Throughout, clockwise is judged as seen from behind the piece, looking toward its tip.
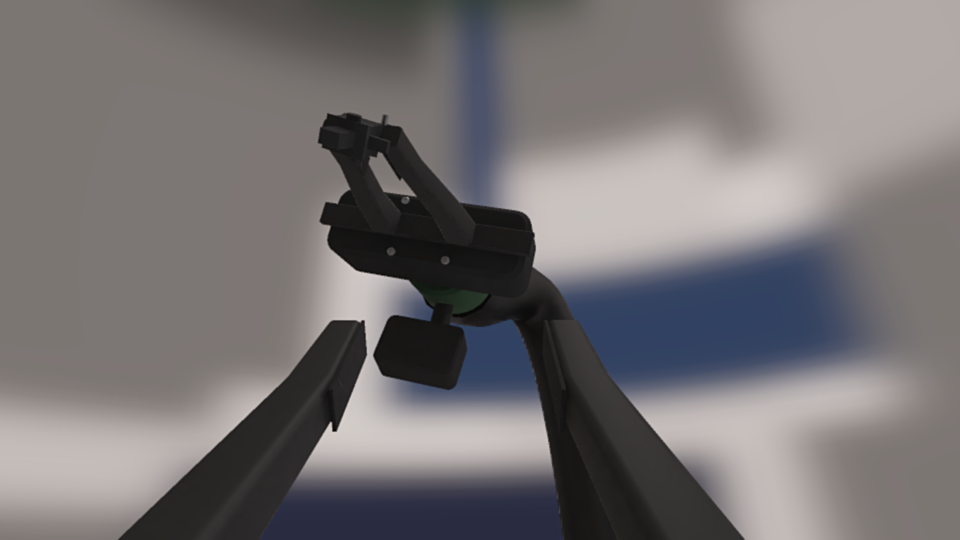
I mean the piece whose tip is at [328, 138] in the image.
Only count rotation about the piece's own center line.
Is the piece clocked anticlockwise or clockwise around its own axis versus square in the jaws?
anticlockwise
